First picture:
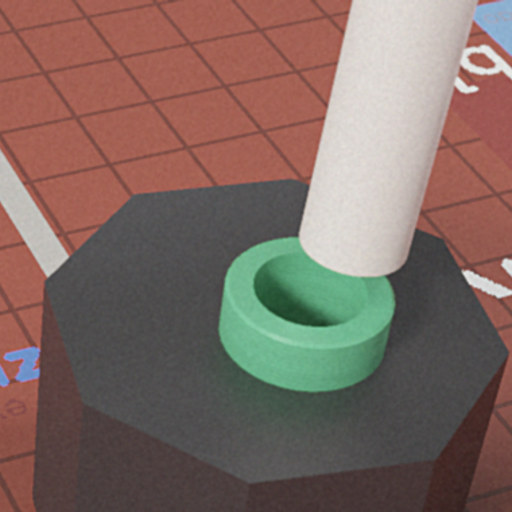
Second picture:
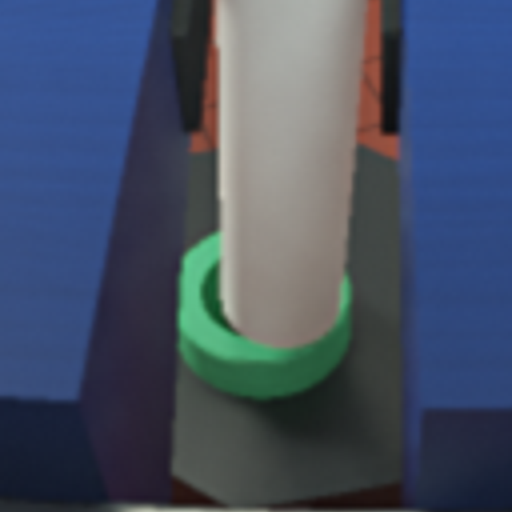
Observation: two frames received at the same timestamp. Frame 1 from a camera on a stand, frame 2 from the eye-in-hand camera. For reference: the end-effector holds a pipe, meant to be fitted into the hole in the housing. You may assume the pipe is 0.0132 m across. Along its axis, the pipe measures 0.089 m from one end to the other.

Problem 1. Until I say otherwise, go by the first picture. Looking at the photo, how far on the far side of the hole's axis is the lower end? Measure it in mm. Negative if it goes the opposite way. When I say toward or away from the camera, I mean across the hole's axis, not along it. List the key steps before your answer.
The first picture: lower end at [353, 243], hole at [310, 289]
The second picture: lower end at [282, 298], hole at [260, 290]
Let g be the gap along the axis, d the offset away from the first picture's camera, and s the offset to the right in the first picture
s ≈ 4.1 mm
In the first picture it looks 6.4 mm out along the axis: 0.77 g + 0.64 d - 0.01 s = 6.4
In the second picture it looks 2.3 mm across the axis (right is positive): 0.94 d - 0.33 s = 2.3
Solving: g = 5.1 mm, d = 3.9 mm
Answer: 3.9
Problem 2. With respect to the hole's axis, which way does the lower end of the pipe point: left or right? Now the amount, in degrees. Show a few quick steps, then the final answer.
Lower end at [353, 243]
20 mm back along its center line: [388, 103]
If it were straight, that would be at [380, 108]
The difference has a component of 7.2 px right
At about 8.86 px/mm, that's 7.2 / 8.86 = 0.8 mm
Its back end leans asin(0.8 / 20) = 2° that way, so its lower end points left
Answer: left, 2 degrees
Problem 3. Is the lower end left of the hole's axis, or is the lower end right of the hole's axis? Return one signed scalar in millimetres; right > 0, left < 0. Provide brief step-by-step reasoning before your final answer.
Lower end at [353, 243], hole at [310, 289]
Gap along the axis ≈ 5.1 mm
Pushed straight in, it lands at [347, 275]
Its miss has a component of 33.5 px right
Scale that way ≈ 8.24 px/mm
Offset = 33.5 / 8.24 = 4.1 mm
Answer: 4.1
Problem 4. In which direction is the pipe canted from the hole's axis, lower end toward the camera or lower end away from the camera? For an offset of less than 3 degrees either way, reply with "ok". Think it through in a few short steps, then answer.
If it were straight, the pipe would be seen about 52° from end-on
It's seen about 56° from end-on
Its back end leans 56 - 52 = 4° away from the camera, so its lower end points toward the camera
Answer: toward
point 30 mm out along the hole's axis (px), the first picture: [348, 85]
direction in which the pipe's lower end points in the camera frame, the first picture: [-0.09, 0.78, 0.62]
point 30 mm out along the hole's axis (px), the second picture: [246, 117]
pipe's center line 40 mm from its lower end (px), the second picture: [290, 64]
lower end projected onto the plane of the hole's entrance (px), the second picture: [283, 324]
